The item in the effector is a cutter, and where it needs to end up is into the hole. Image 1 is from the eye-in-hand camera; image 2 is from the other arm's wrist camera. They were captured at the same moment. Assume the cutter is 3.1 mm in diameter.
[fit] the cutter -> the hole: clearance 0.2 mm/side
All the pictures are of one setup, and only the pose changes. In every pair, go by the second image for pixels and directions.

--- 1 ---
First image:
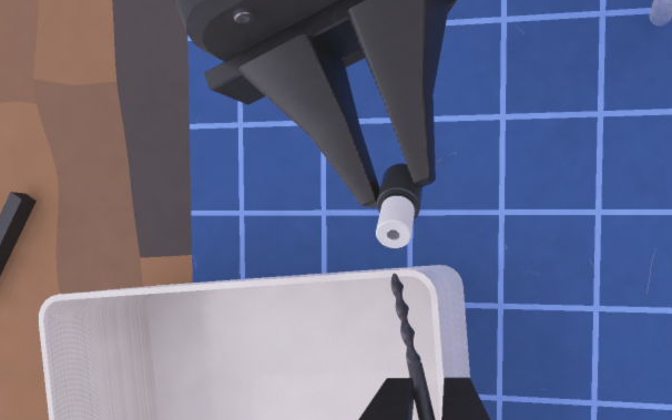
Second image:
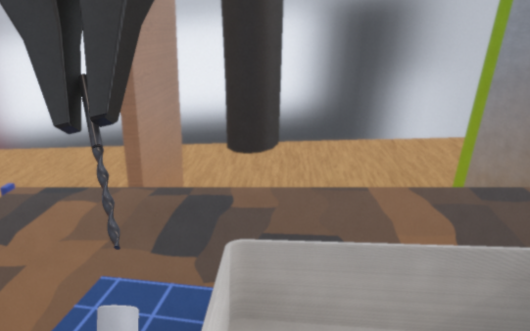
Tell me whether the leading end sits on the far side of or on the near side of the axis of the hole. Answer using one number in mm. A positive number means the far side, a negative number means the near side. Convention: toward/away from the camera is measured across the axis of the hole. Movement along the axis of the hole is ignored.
3
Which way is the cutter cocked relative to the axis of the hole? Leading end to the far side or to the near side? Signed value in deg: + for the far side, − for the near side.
-7

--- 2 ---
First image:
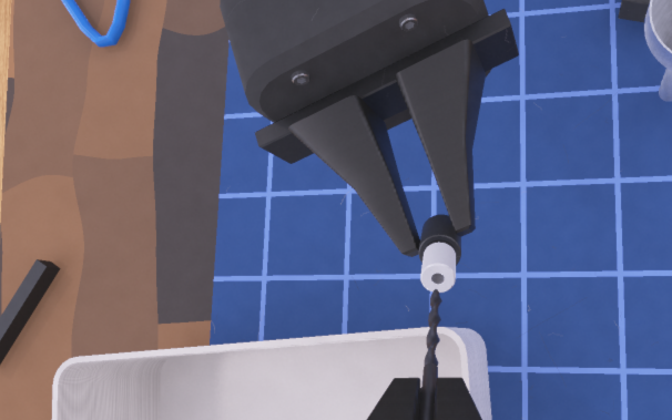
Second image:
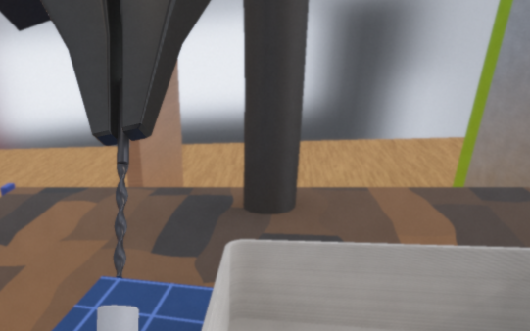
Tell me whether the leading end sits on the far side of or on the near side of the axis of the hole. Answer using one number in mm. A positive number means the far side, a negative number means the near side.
0
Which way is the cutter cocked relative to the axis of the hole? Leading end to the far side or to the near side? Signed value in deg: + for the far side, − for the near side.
0

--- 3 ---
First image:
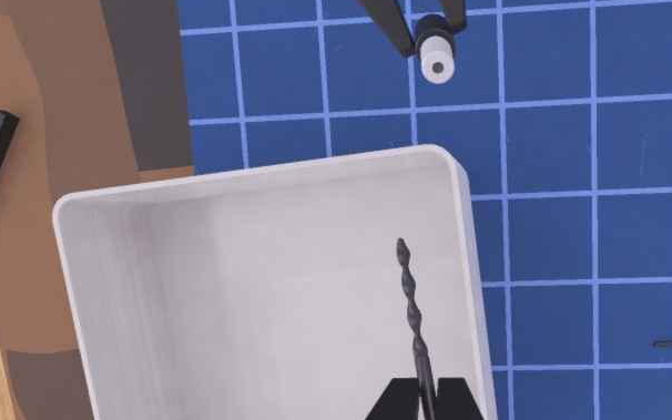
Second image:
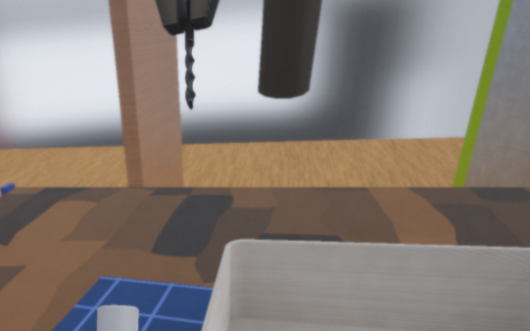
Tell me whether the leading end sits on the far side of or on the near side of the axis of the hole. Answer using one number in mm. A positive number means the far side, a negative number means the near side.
10
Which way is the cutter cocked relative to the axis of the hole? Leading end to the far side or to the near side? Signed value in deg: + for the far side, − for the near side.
-20

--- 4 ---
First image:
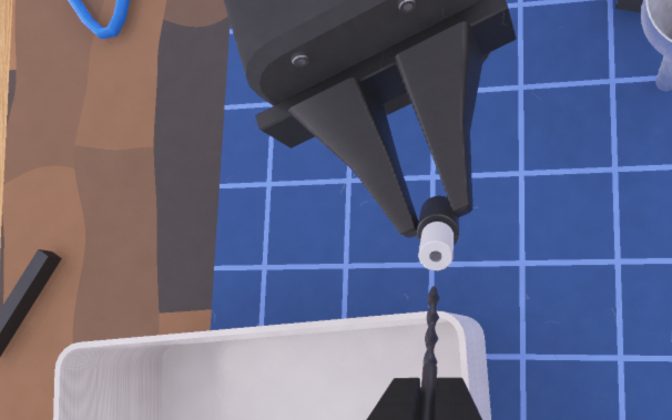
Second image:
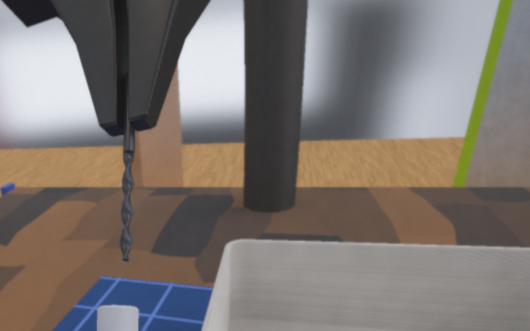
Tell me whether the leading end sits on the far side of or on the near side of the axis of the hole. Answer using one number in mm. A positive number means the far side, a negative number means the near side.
3
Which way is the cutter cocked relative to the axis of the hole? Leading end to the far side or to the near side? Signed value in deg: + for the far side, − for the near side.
-2

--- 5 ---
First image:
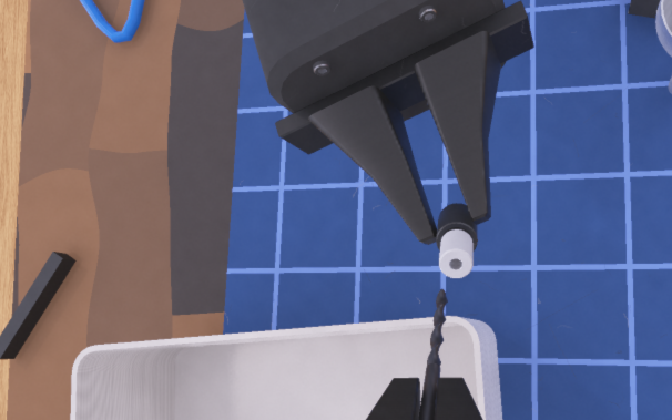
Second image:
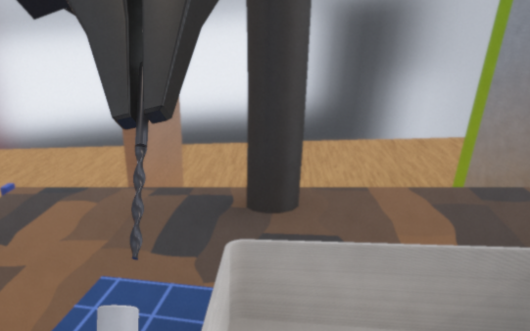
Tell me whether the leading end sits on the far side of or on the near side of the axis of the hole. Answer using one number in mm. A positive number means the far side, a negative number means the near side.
0
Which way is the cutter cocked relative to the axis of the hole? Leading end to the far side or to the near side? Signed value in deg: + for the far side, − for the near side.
1

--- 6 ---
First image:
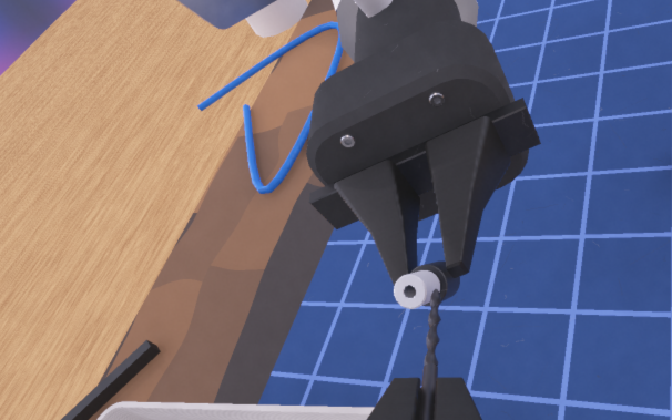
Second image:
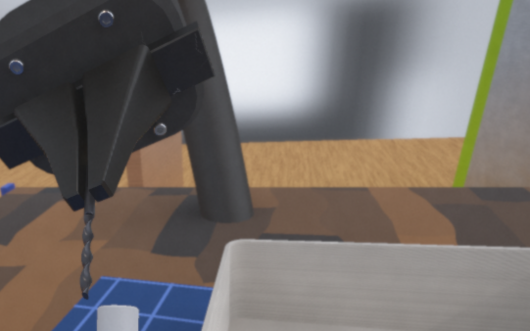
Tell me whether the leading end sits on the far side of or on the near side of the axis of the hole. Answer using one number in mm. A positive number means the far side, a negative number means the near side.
4
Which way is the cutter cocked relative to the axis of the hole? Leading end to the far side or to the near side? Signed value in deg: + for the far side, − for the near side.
-29
